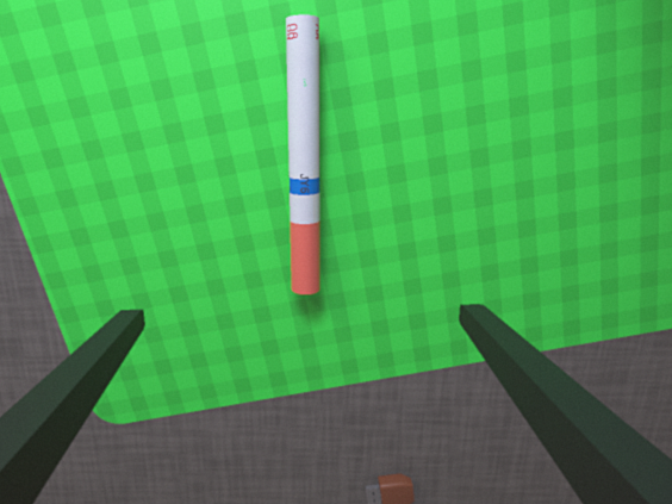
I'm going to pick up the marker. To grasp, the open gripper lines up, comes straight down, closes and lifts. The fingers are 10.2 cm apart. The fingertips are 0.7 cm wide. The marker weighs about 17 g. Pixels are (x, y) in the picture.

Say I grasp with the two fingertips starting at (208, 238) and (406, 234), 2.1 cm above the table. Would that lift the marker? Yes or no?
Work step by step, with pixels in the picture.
Way in: clear.
Between the pads: nothing. They close 0.4 cm short of it.
Answer: No
